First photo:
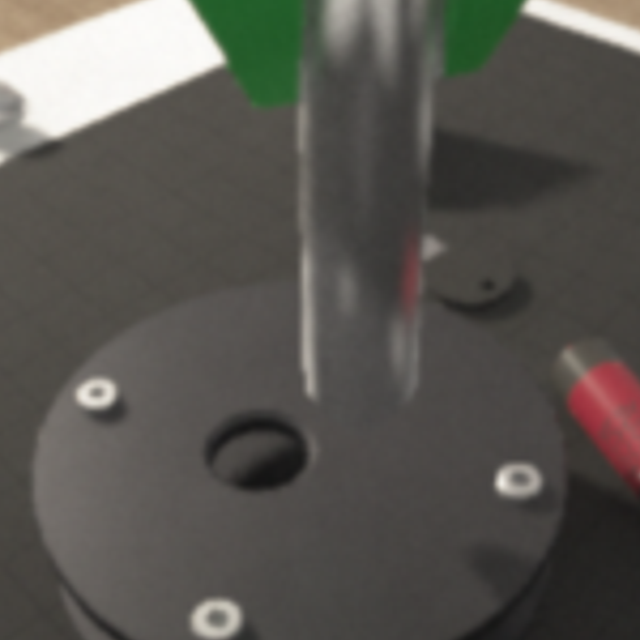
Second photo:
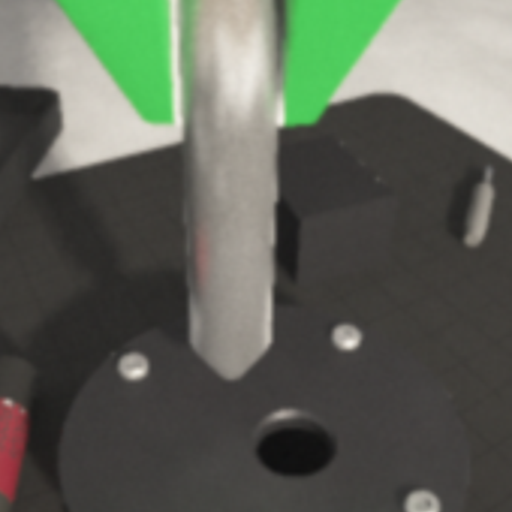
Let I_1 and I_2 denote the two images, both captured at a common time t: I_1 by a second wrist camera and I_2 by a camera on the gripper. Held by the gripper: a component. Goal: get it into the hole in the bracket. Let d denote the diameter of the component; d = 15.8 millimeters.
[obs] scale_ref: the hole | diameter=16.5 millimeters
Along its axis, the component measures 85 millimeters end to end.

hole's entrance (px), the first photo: (260, 449)
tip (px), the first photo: (360, 424)
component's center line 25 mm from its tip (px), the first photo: (362, 301)
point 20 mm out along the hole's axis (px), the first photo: (252, 363)
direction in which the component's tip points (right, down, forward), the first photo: [0.00, 0.88, 0.48]
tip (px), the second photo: (230, 369)
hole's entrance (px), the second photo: (294, 442)
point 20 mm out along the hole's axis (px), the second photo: (300, 381)
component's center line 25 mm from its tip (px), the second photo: (230, 279)
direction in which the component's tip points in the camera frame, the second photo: [0.02, 0.90, 0.44]
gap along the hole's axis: 12.4 mm
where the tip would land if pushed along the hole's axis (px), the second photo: (230, 406)
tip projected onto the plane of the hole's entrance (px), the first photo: (359, 475)
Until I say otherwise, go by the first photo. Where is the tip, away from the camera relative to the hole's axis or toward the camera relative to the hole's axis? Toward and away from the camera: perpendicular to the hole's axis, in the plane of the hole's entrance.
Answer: toward
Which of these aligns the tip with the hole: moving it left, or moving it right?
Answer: left
